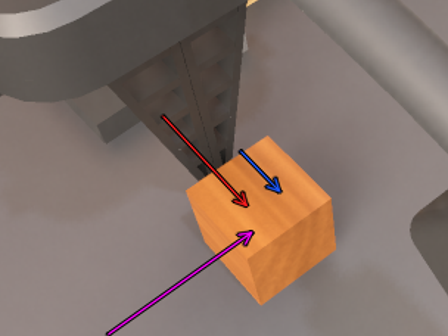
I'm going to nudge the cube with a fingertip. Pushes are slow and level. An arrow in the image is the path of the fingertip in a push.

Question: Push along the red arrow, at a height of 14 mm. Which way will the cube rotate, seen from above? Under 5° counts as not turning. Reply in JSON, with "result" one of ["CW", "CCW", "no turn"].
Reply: {"result": "no turn"}
